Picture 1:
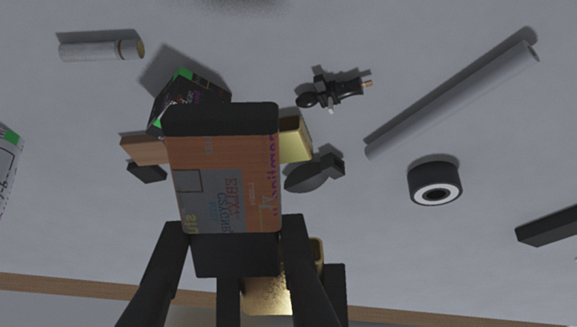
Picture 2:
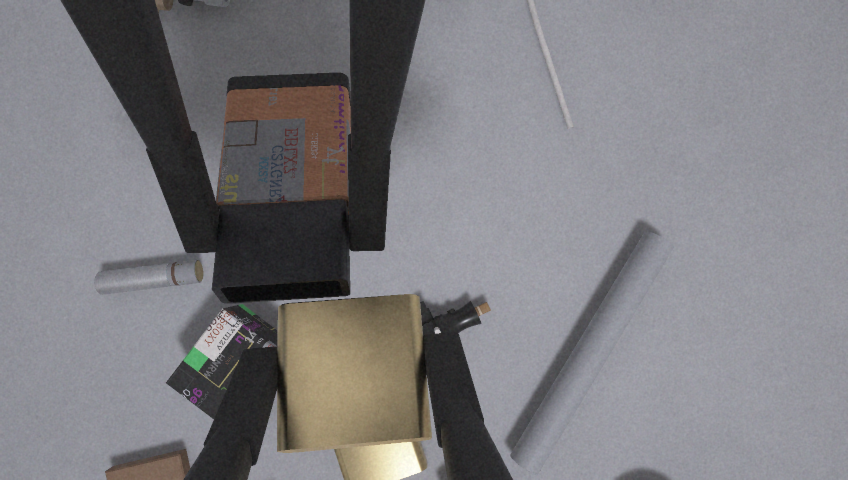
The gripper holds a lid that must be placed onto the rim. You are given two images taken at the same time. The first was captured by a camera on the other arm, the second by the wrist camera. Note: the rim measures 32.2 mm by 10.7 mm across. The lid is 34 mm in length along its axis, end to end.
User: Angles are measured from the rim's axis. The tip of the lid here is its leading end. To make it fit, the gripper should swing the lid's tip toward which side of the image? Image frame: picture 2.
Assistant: Right

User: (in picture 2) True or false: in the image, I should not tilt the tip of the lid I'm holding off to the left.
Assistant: True

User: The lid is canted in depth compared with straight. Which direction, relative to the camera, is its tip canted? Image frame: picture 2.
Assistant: Toward the camera

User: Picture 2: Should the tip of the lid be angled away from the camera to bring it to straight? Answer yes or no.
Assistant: yes

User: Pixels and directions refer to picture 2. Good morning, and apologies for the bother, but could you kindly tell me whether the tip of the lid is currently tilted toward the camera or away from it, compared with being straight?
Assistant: Toward

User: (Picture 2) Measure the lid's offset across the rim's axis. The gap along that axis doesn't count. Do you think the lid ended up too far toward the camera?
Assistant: No

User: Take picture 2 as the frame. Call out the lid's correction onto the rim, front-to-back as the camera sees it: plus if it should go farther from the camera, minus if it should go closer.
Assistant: -7.3 mm

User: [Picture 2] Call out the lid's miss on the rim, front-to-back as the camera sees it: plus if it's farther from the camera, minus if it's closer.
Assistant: +7.3 mm

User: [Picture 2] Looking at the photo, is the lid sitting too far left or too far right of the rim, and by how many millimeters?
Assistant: Too far right, 16.8 mm

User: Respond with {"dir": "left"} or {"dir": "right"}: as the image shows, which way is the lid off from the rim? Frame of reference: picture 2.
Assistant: {"dir": "right"}
